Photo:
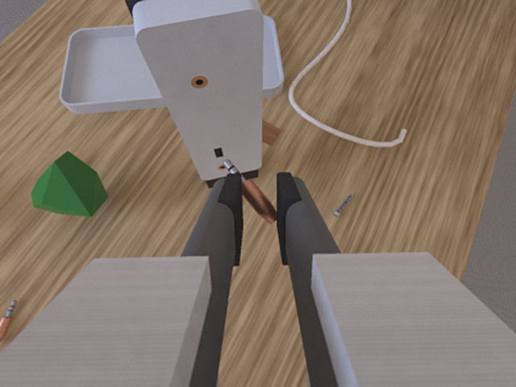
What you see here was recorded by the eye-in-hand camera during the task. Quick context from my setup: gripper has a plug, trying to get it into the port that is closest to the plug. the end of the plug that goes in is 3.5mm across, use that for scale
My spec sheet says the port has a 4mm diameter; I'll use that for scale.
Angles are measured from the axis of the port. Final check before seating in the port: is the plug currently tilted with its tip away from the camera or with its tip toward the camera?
It is tilted with its tip 8° toward the camera.
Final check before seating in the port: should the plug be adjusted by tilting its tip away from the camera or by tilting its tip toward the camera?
It should be adjusted by tilting its tip 8° away from the camera.
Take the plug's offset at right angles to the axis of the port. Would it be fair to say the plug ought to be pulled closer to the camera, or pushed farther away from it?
pulled
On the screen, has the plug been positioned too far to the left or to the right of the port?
It has been positioned too far to the right.
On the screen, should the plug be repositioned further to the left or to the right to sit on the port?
It should be repositioned further to the left.
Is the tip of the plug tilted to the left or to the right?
The tip is tilted to the left.
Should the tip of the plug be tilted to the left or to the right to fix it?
The tip should be tilted to the right.
